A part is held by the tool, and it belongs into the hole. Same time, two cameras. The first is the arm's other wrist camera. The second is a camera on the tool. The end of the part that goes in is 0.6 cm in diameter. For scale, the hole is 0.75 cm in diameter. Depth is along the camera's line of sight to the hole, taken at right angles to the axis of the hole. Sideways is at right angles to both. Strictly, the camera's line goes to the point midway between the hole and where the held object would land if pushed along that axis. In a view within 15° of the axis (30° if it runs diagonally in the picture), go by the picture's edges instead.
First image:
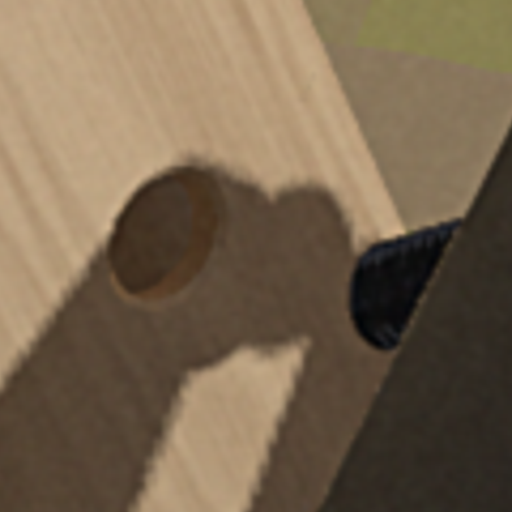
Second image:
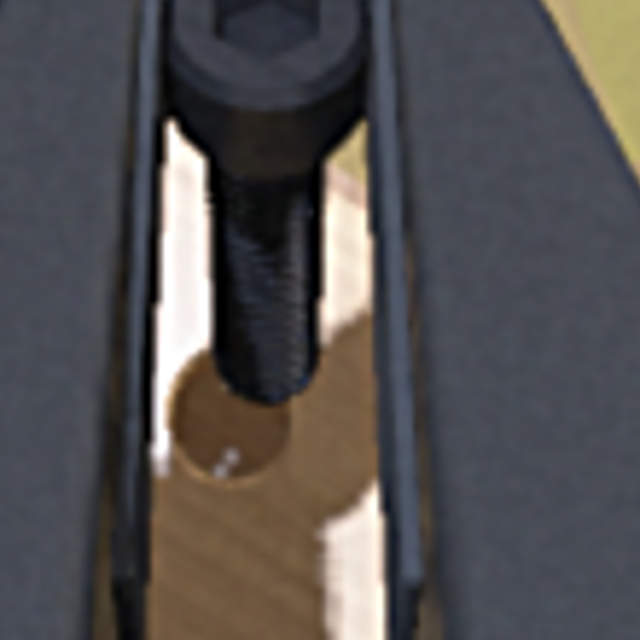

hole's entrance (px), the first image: (169, 237)
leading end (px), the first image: (383, 296)
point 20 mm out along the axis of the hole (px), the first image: (367, 270)
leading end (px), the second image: (266, 356)
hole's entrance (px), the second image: (231, 413)
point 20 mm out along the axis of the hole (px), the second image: (233, 339)
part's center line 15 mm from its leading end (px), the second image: (266, 197)
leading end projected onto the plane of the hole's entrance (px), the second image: (259, 427)
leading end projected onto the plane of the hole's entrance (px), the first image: (183, 260)
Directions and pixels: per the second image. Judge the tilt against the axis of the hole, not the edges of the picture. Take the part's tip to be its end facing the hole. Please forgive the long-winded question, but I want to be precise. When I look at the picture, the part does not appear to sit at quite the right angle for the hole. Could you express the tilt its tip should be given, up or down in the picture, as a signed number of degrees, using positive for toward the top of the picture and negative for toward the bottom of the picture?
+17°
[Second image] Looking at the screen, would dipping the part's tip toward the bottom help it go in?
No
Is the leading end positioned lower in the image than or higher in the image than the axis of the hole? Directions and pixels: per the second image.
lower
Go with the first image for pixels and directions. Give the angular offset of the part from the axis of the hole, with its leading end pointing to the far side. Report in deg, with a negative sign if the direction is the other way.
-2
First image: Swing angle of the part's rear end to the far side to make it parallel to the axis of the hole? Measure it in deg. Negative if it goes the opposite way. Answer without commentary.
-2
